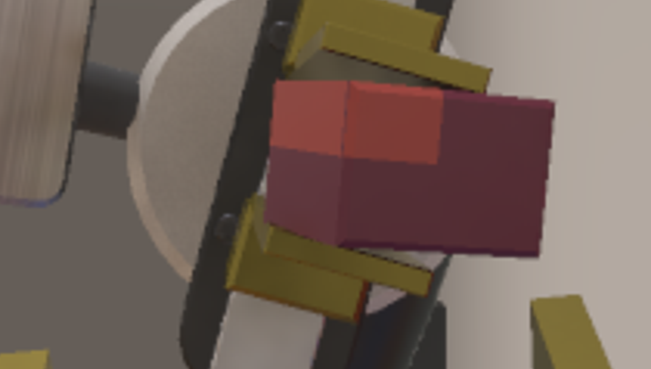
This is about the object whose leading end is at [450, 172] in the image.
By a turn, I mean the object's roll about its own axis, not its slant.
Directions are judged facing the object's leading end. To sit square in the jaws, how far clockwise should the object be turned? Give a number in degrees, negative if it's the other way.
11

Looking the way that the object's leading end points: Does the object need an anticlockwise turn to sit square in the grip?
Yes
